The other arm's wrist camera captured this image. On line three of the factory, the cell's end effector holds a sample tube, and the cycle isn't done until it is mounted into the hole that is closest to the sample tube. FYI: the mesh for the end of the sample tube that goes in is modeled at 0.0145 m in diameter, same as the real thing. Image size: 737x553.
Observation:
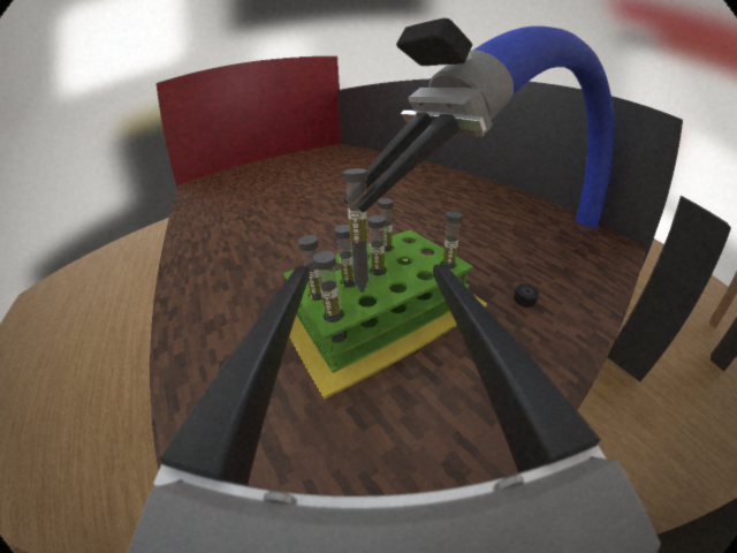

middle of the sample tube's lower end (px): (362, 292)
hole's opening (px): (367, 300)
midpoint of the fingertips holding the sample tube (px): (352, 205)
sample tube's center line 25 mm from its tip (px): (360, 269)
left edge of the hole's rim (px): (358, 300)
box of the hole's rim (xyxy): [358, 294, 376, 306]
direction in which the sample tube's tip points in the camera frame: [0.04, 0.83, 0.56]
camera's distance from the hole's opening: 27.1 cm
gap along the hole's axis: 12.1 mm
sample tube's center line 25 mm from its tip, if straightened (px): (360, 269)
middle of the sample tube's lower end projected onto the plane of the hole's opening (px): (363, 302)
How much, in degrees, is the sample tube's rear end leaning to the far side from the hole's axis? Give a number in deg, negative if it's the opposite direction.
1
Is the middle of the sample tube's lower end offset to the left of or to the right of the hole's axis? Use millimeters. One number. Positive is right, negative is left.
-4.3
